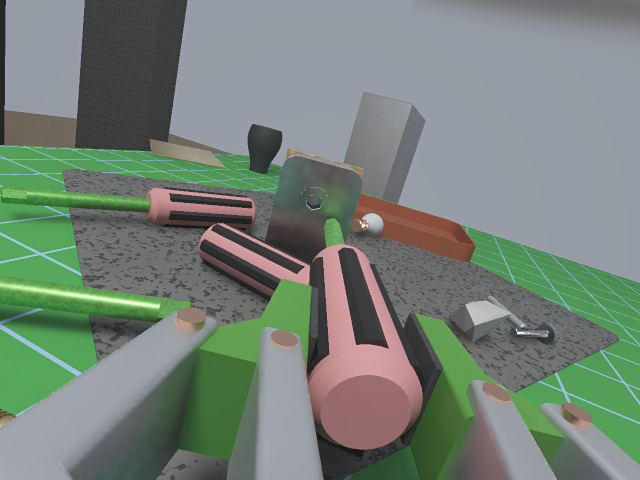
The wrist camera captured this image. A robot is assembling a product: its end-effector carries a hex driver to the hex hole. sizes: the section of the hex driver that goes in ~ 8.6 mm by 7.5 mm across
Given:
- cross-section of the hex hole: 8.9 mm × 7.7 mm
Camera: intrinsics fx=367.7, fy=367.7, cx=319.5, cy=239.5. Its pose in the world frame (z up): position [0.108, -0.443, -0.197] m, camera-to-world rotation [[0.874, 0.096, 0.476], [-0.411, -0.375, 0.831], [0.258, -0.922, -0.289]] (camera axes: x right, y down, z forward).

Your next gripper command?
Shift the hex driver 9.7 mm to the left and 12.0 mm toward the top of the picture. Then slide it straight in.
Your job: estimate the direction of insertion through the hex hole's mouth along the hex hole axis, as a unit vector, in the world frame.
[0.43, 0.90, 0.00]
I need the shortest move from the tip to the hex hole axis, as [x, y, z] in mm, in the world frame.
[-11.2, 5.3, 9.1]
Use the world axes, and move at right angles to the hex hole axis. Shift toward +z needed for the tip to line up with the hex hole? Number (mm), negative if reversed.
+9.1
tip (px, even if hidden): (331, 225)
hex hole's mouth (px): (314, 202)
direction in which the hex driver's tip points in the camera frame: [-0.01, -0.29, 0.96]
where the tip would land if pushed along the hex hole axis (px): (331, 223)
